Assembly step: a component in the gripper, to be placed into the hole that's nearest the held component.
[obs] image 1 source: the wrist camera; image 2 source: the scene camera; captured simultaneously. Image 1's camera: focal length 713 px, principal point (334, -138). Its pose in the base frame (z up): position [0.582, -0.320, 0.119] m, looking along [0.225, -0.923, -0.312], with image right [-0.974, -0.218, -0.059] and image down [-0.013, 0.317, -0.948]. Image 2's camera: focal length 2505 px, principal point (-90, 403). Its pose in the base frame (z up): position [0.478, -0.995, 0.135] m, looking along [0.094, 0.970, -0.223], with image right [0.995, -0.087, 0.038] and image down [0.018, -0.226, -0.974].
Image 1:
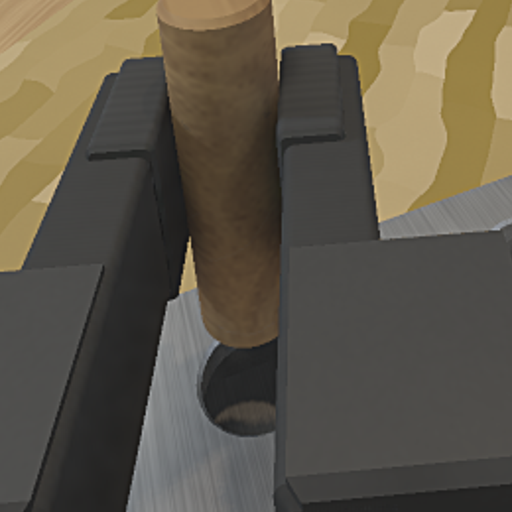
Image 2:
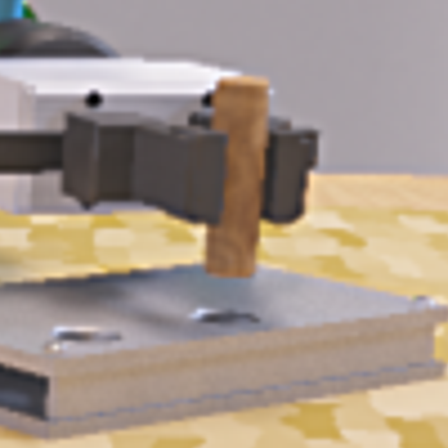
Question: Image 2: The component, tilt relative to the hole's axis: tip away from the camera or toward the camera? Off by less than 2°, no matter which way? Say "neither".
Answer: neither
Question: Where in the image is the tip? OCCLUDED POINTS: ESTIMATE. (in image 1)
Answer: (250, 306)
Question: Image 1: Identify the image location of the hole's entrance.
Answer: (258, 371)
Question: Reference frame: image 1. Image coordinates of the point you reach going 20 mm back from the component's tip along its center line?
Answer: (236, 189)
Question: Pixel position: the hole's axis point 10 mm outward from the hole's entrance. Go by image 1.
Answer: (251, 318)
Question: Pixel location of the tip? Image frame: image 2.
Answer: (229, 273)
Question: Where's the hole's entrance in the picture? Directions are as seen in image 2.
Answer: (224, 317)
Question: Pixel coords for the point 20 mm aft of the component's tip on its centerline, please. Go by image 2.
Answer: (234, 194)
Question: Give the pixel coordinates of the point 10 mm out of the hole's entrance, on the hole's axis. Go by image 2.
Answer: (227, 278)
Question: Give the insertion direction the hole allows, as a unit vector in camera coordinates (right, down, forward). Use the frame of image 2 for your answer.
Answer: [-0.04, 0.97, 0.22]
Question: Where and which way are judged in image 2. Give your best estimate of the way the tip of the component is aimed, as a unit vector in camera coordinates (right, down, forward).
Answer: [-0.04, 0.97, 0.23]
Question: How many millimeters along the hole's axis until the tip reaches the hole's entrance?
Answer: 11 mm
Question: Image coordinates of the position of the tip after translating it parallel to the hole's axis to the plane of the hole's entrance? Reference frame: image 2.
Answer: (226, 318)
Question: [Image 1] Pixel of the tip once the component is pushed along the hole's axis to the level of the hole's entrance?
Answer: (258, 365)
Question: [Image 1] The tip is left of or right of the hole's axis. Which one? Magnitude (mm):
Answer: 0 mm
